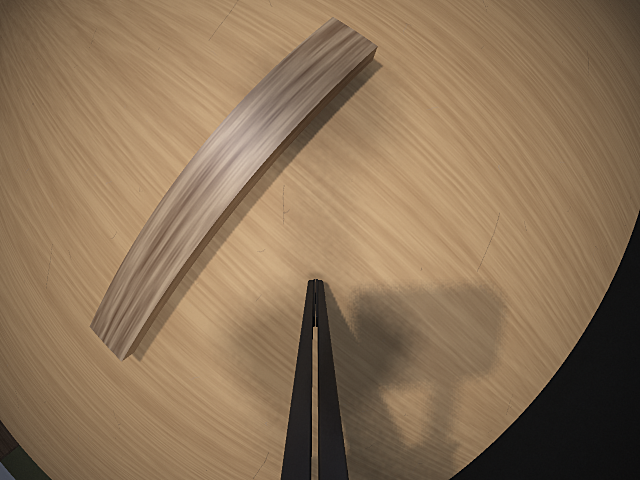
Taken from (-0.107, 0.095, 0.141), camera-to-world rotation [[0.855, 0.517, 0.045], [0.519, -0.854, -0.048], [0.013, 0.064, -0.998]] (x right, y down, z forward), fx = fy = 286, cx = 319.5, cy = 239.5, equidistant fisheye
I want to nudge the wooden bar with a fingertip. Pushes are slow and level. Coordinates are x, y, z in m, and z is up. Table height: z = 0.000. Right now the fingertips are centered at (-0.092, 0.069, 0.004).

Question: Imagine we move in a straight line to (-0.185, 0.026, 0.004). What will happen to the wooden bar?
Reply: It slides, and turns clockwise by about 15° (seen from above).
